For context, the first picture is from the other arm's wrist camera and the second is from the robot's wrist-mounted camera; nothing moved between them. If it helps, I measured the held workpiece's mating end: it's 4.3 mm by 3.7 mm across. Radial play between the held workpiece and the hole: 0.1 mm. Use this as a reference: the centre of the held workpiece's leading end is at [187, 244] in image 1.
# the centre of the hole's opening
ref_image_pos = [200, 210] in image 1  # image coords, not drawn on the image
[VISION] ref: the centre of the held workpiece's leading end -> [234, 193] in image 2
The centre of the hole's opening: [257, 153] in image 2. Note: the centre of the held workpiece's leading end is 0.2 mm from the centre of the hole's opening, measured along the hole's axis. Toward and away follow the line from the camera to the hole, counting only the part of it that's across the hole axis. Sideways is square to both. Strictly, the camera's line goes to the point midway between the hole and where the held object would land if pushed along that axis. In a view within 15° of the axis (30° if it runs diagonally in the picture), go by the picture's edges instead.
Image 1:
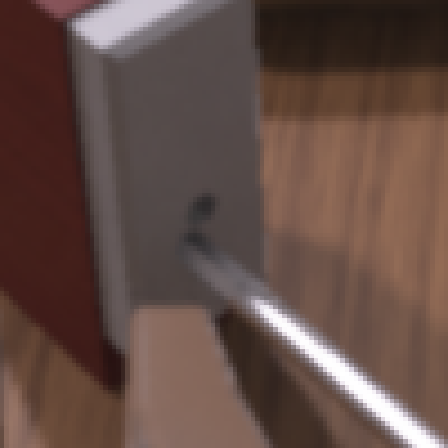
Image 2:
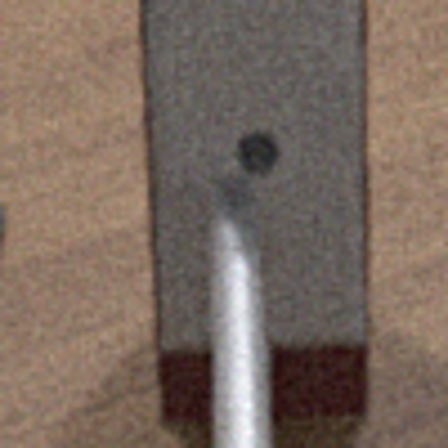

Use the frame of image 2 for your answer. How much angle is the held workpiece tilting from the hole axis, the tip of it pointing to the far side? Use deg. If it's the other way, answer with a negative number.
-1

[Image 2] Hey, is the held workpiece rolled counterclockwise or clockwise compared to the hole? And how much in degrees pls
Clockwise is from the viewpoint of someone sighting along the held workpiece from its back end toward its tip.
6° clockwise

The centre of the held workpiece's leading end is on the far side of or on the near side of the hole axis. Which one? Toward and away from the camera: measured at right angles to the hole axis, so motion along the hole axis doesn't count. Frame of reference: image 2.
far side

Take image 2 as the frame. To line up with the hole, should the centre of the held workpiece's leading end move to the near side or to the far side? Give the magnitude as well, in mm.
3.6 mm to the near side

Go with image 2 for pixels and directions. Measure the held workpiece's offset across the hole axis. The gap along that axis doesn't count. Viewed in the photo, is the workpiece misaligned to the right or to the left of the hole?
Left
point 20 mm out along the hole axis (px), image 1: [318, 307]
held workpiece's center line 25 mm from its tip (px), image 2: [237, 284]
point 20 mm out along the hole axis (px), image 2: [261, 217]
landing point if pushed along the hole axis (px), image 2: [234, 192]
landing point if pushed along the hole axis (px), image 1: [186, 243]

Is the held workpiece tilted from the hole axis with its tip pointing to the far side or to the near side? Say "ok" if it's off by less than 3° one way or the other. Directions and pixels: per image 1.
ok
